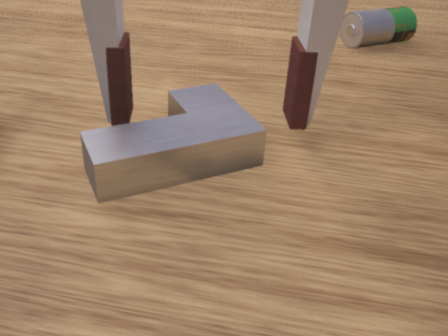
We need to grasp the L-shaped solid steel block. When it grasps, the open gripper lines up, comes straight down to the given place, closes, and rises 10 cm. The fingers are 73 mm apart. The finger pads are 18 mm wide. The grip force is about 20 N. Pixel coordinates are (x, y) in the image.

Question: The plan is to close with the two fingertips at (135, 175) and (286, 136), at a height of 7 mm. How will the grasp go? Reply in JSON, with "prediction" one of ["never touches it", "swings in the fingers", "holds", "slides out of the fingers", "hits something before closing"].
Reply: {"prediction": "hits something before closing"}
